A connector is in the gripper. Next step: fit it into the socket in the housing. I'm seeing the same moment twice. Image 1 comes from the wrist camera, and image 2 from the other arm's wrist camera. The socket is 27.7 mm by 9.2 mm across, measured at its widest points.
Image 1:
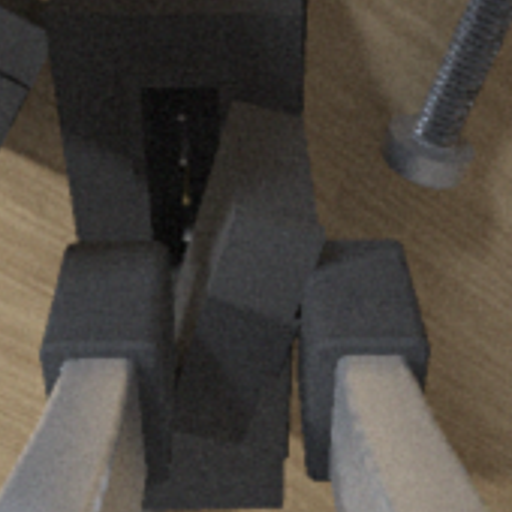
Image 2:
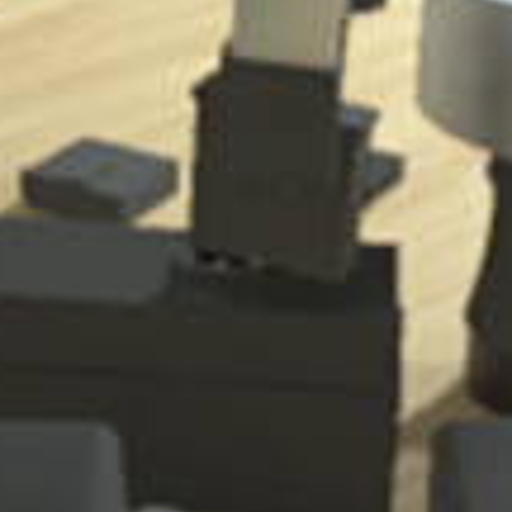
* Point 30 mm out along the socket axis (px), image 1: (173, 348)
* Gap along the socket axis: 4 mm
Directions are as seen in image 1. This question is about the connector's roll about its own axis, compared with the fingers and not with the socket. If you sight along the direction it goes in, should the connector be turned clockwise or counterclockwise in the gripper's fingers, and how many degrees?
Counterclockwise, 17 degrees
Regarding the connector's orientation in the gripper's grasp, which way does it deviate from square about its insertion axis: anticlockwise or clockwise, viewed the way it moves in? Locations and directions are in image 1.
Clockwise
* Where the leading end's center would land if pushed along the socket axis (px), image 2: (270, 274)
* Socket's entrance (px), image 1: (184, 188)
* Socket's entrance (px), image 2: (274, 257)
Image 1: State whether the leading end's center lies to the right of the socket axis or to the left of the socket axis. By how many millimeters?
Right, 7 mm
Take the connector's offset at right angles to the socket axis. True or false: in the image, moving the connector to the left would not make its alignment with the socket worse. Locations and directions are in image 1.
True
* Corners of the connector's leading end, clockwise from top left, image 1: (233, 98), (303, 117), (238, 297), (176, 282)
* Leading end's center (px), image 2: (271, 255)
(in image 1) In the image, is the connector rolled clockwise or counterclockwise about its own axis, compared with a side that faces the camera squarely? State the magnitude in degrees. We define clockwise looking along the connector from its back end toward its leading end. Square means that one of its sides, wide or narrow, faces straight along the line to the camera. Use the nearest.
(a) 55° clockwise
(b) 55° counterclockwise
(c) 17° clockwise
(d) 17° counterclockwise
c
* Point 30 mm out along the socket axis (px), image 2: (281, 83)
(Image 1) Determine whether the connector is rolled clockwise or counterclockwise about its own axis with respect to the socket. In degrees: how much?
Clockwise, 17°
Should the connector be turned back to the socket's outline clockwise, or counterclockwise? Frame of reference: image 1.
counterclockwise
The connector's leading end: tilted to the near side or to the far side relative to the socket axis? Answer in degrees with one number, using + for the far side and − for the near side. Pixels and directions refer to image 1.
3
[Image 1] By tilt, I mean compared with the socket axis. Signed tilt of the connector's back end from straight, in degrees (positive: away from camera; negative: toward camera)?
-3°
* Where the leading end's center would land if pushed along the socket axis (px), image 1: (236, 189)
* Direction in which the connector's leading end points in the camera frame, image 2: [-0.11, 0.79, 0.60]
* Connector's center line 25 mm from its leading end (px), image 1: (238, 329)
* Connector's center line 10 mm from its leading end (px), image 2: (276, 198)
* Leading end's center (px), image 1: (236, 205)
